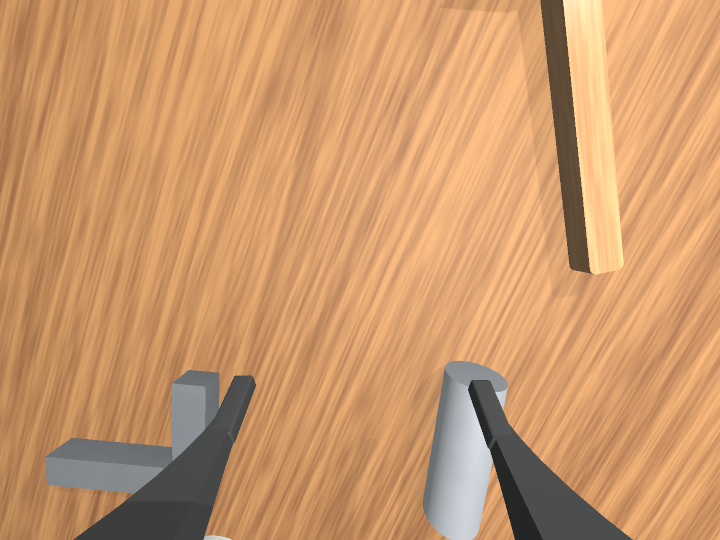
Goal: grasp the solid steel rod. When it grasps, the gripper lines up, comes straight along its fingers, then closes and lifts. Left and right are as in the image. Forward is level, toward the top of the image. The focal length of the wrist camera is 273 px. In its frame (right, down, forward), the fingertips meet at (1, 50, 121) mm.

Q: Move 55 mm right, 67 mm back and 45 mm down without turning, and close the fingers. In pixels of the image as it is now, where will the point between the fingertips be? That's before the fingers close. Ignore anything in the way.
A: (447, 442)

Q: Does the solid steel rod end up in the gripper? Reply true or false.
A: true

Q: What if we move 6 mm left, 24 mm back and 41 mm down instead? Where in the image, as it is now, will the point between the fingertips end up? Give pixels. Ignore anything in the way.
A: (351, 382)

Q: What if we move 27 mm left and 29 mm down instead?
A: (312, 352)

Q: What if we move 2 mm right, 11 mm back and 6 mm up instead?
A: (366, 413)

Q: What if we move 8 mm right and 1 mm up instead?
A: (378, 383)

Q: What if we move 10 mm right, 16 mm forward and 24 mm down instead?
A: (380, 329)

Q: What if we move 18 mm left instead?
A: (321, 382)

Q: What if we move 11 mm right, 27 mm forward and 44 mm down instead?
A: (380, 299)
